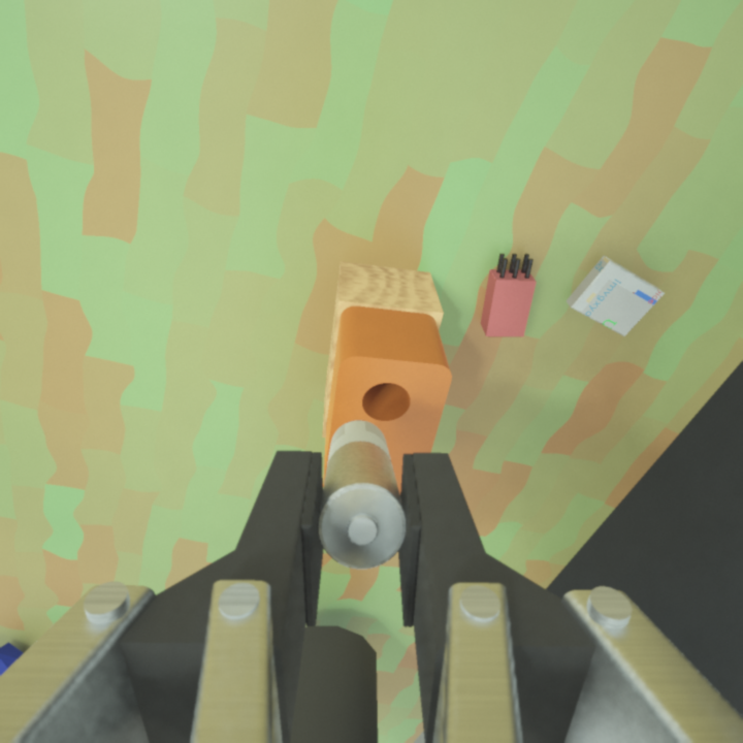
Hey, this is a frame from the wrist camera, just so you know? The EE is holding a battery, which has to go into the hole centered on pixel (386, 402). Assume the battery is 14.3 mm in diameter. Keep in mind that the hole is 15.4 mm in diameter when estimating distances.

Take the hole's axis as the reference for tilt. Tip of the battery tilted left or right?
Left

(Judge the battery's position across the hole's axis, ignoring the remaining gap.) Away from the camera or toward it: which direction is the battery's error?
Toward the camera.

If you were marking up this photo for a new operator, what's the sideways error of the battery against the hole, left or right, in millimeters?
Left, 9 mm

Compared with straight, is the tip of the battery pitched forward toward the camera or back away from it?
The tip is pitched back away from the camera.
